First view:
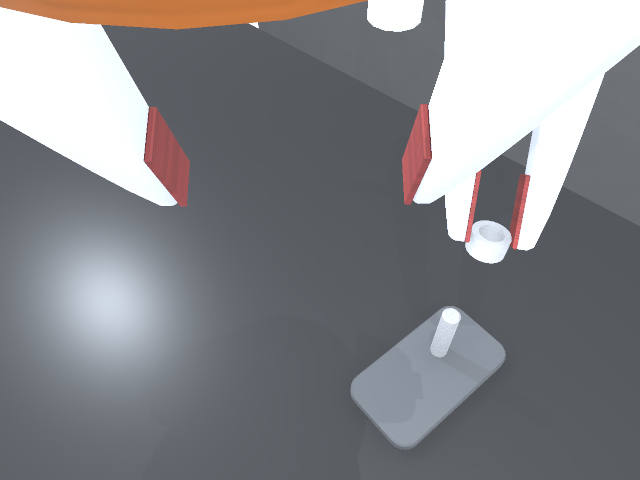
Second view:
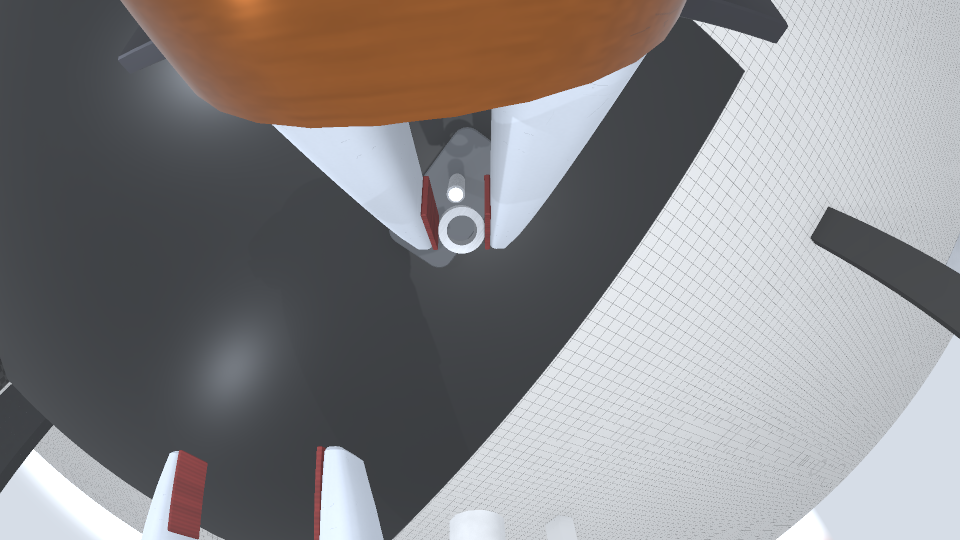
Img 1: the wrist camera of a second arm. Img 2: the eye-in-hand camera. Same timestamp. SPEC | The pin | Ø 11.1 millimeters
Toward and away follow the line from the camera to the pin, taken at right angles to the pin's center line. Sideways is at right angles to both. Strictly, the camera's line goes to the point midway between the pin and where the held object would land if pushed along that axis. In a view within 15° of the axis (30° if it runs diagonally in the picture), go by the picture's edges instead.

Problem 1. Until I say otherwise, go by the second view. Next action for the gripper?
Tilt the held ring's rear end 4 degrees to the left and 10 degrees toward the bottom of the picture, pivoting on its leading end. Move the held ring 3.5 mm to the left. Then slide it straight on.
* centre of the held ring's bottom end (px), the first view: (484, 249)
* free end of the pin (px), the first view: (451, 314)
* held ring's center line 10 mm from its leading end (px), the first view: (491, 234)
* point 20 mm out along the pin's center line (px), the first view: (458, 296)
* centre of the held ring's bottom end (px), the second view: (460, 227)
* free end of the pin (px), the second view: (455, 194)
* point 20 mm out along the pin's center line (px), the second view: (454, 202)
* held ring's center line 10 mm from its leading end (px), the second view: (461, 230)
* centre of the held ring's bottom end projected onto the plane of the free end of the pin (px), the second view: (461, 195)
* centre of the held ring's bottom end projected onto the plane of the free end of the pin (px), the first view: (457, 316)
